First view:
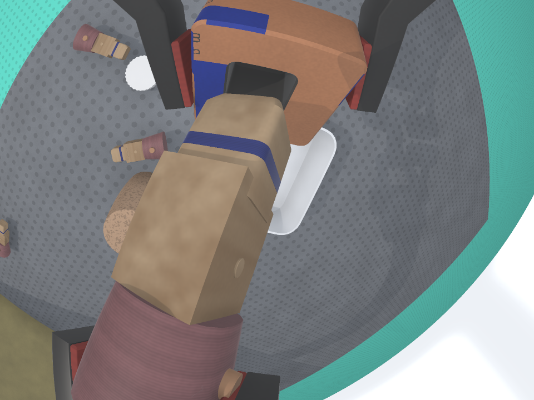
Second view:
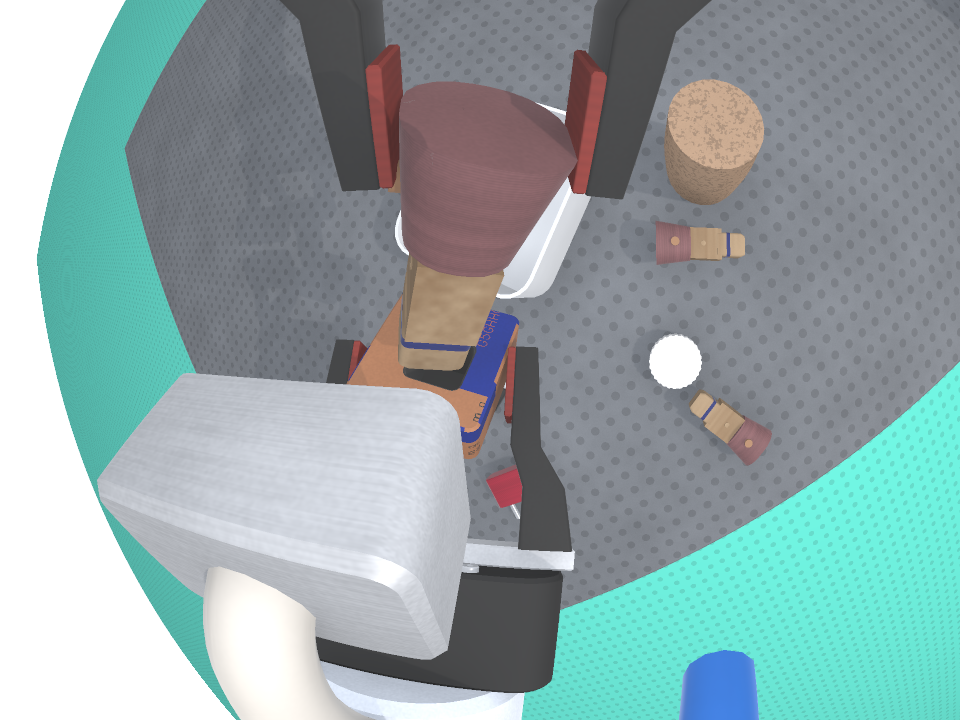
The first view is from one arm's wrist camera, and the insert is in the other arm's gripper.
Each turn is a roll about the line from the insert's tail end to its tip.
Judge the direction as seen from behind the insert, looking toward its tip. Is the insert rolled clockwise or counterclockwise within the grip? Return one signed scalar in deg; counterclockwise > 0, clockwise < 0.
6.2
